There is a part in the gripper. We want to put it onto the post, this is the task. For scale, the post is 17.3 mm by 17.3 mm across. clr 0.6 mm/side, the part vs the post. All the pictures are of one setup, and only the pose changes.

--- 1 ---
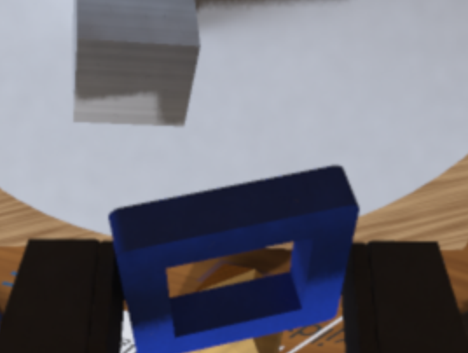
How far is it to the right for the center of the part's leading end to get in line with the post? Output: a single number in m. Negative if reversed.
-0.0109

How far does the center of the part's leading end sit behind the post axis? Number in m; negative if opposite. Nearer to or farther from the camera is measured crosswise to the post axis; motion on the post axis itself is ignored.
0.0032

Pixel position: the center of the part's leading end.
(228, 250)

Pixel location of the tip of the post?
(134, 85)

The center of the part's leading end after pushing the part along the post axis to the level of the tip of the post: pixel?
(208, 94)

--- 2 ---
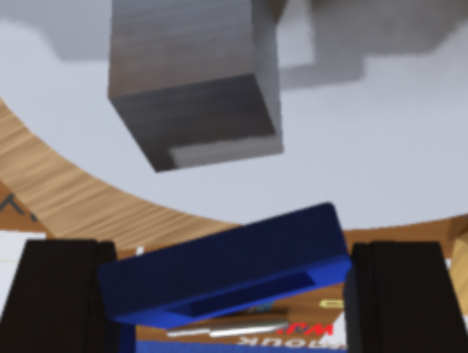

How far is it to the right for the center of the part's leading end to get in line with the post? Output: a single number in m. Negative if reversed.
-0.0038

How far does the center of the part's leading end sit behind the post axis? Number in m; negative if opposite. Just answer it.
0.0158

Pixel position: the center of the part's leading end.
(232, 250)

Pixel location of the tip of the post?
(200, 127)

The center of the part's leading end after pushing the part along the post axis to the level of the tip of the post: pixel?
(231, 192)

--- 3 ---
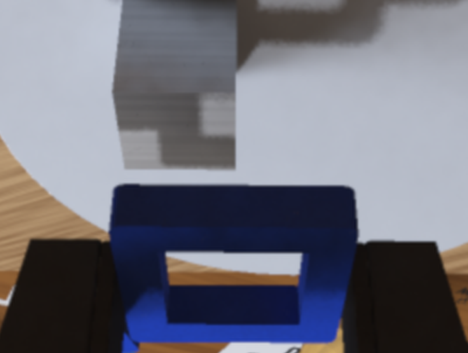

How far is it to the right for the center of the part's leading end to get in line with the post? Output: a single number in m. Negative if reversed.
-0.0085

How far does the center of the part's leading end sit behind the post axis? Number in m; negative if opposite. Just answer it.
-0.0006

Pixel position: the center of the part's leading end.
(233, 249)

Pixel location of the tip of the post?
(177, 133)

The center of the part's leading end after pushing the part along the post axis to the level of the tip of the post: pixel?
(234, 132)

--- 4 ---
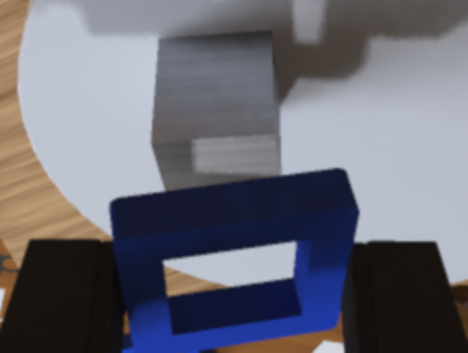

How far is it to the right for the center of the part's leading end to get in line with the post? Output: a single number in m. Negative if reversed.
-0.0015

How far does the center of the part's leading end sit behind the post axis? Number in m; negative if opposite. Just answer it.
-0.0026

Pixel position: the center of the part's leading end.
(229, 250)

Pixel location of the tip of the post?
(220, 176)

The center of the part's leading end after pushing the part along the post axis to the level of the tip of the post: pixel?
(230, 165)
